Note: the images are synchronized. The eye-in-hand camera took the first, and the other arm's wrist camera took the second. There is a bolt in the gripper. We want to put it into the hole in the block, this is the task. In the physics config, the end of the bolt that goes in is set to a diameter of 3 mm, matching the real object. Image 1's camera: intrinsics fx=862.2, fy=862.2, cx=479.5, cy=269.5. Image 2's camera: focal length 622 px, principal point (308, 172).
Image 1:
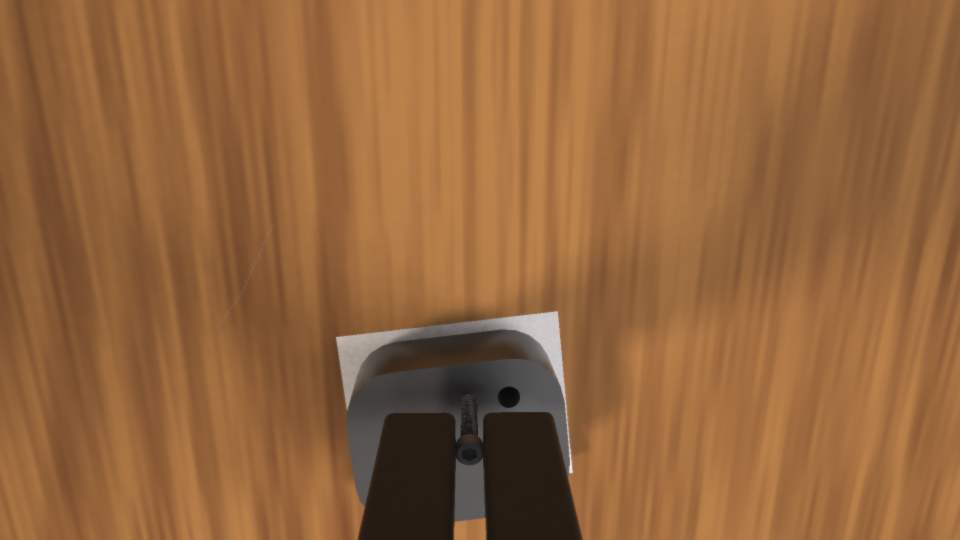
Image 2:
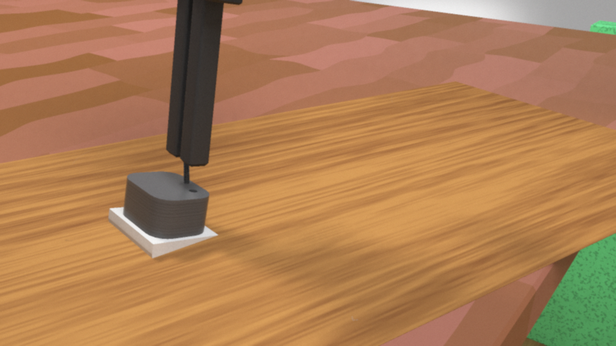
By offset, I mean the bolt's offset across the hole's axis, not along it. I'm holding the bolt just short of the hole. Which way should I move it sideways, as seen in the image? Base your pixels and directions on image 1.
Right.
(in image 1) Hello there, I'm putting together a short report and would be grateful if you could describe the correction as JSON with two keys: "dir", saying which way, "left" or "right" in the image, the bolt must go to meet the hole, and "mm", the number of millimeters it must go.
{"dir": "right", "mm": 7}
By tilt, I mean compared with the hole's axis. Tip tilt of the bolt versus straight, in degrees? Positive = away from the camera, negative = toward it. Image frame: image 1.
-8°
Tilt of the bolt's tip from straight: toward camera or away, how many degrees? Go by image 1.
Toward, 8°
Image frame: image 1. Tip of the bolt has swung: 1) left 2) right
2
